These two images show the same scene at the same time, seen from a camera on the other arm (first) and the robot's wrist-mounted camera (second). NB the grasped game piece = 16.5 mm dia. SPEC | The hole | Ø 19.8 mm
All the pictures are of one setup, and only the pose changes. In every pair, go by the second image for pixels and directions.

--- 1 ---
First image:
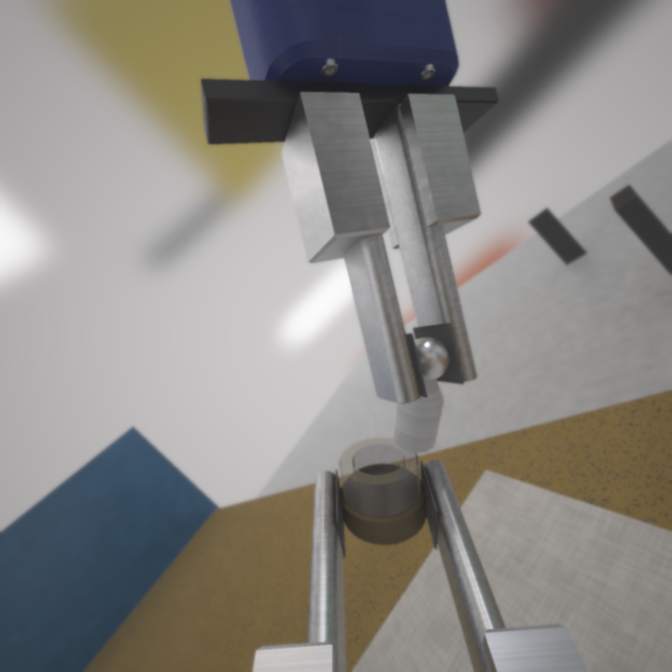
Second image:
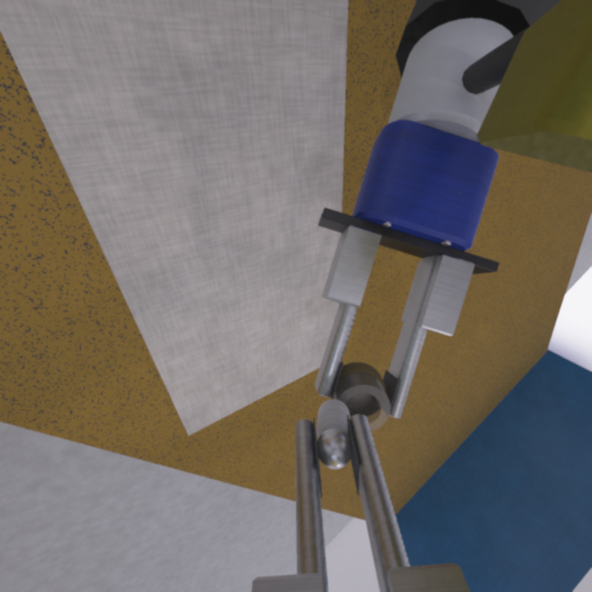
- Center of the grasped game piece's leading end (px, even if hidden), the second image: [333, 414]
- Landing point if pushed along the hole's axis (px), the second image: [333, 410]
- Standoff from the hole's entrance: 3.5 mm

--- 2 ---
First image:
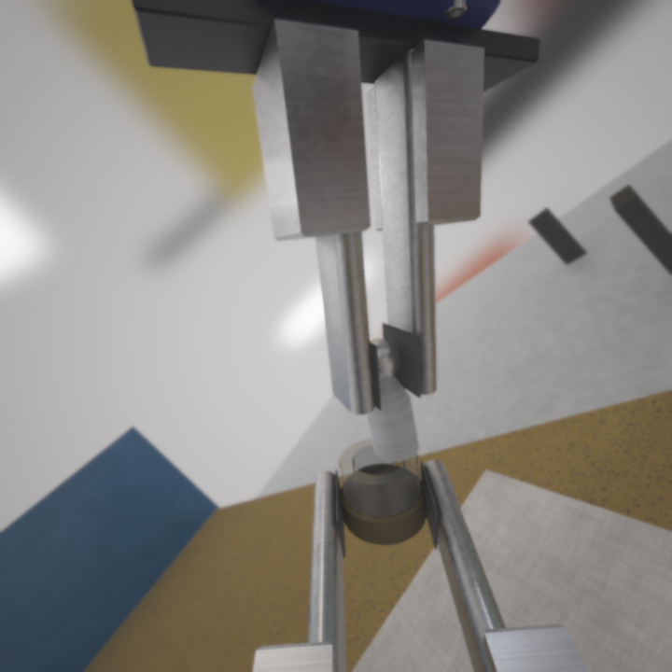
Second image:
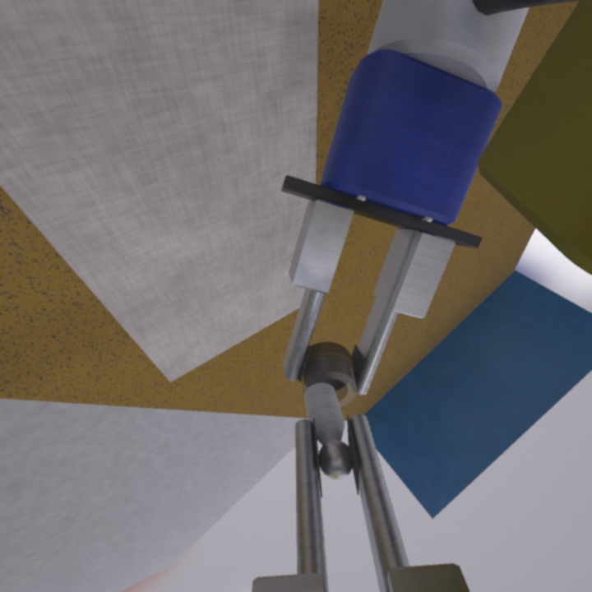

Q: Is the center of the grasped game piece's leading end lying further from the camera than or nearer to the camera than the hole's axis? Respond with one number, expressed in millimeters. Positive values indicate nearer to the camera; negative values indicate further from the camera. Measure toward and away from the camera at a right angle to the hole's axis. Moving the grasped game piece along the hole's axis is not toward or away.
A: 4.5
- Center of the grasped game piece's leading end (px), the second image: [319, 393]
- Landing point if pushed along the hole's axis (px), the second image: [318, 387]
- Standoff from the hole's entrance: 4.4 mm

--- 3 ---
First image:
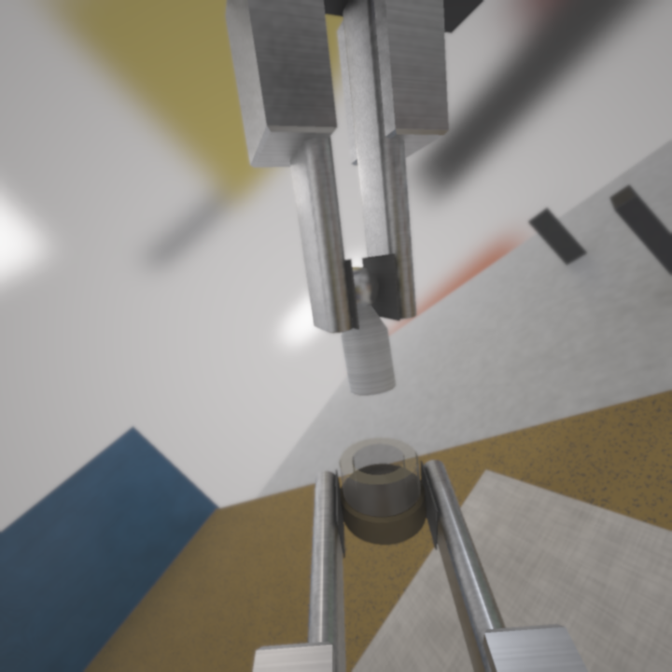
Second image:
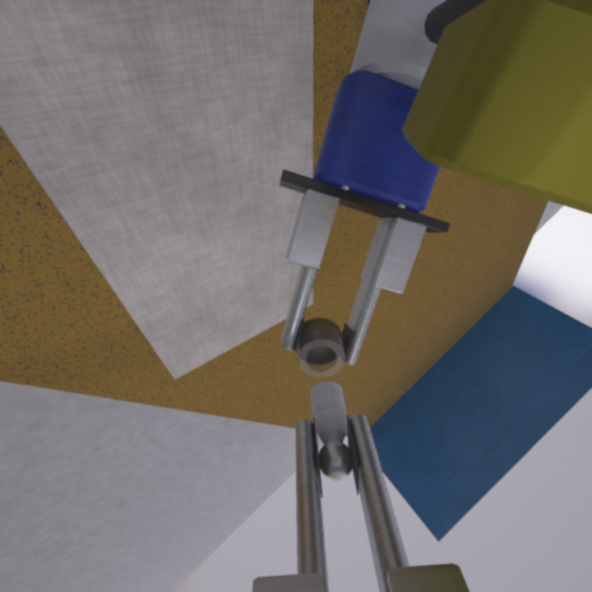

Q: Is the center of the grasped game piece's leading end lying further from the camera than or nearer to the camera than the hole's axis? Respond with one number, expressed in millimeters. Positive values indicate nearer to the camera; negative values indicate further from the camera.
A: 2.0
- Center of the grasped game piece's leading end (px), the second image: [326, 391]
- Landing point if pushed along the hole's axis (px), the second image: [321, 356]
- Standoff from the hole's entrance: 29.0 mm

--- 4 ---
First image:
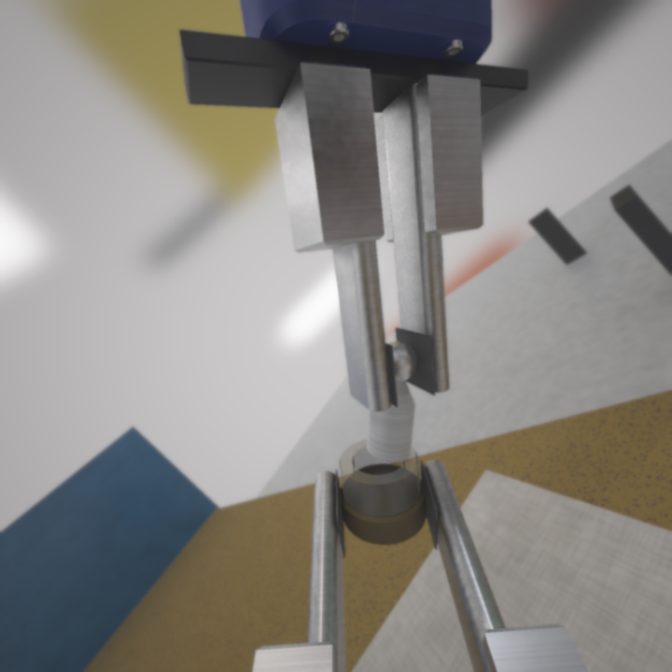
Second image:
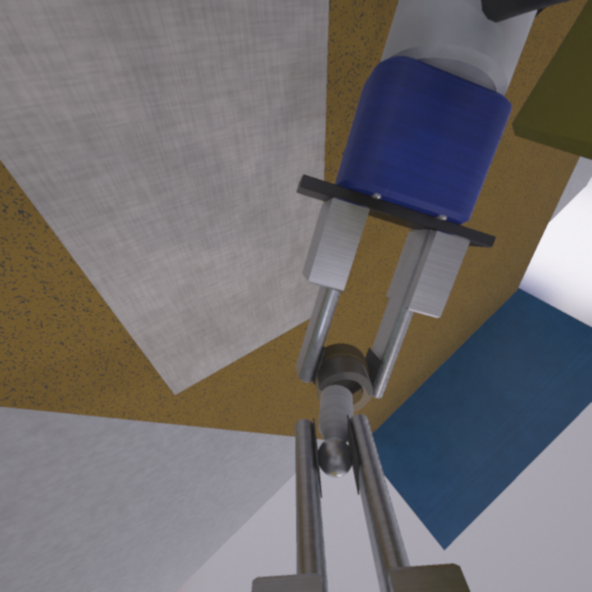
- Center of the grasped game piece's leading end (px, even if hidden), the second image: [336, 396]
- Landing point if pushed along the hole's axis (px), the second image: [336, 394]
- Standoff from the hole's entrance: 1.6 mm
